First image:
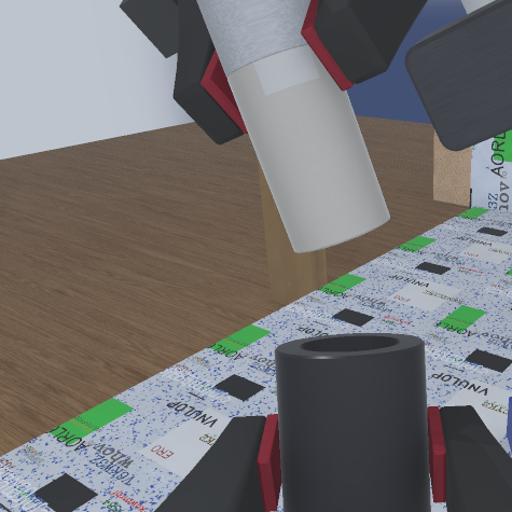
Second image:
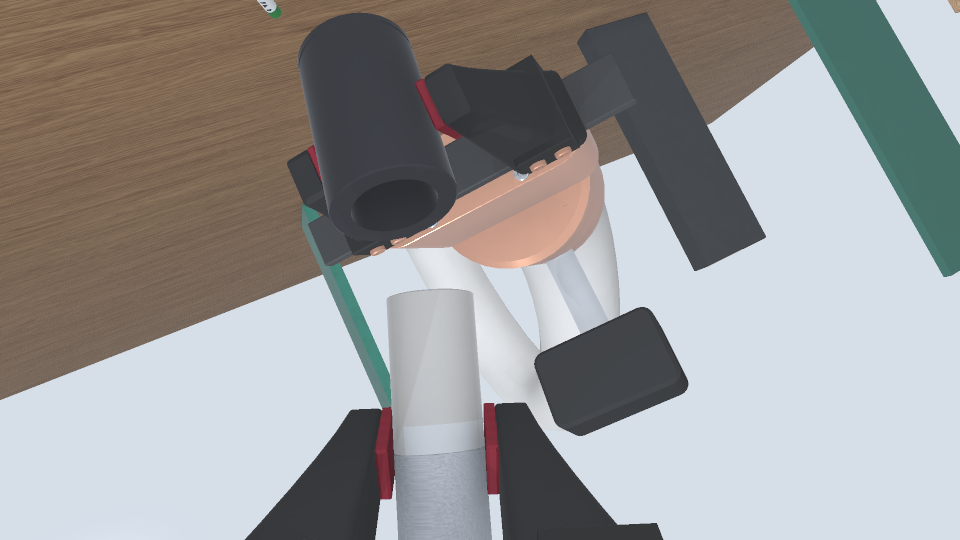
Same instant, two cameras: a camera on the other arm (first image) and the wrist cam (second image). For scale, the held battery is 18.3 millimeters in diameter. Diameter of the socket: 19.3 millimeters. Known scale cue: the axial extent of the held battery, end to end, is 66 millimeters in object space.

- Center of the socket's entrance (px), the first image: (350, 343)
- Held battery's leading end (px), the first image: (343, 235)
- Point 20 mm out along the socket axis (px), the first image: (345, 238)
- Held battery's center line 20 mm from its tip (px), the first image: (303, 127)
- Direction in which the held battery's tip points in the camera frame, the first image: [0.32, 0.92, 0.23]
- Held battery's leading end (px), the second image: (430, 295)
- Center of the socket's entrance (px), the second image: (395, 206)
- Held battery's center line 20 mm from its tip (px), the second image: (436, 391)
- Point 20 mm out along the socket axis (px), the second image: (416, 286)
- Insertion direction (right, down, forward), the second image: [-0.28, -0.86, 0.43]
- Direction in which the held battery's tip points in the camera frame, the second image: [-0.08, -0.98, 0.19]
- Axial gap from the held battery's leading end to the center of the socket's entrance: 20.4 mm
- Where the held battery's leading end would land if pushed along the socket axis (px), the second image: (408, 215)
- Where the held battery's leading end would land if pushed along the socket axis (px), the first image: (348, 347)

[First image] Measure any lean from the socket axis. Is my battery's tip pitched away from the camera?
Yes.

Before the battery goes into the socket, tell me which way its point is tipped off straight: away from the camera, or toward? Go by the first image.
Away

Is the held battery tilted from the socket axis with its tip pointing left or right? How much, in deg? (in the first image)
Right, 17°

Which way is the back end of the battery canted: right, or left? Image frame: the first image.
It's canted left.

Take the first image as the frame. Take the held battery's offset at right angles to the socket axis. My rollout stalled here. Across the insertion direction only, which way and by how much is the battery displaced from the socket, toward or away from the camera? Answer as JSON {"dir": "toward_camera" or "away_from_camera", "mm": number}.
{"dir": "toward_camera", "mm": 5.3}

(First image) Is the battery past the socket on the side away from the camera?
No

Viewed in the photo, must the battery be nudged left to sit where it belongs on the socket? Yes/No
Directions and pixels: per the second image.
Yes

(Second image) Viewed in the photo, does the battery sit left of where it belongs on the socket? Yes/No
No

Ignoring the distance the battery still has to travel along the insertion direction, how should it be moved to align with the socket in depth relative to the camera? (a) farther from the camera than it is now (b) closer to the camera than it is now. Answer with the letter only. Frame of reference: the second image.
b
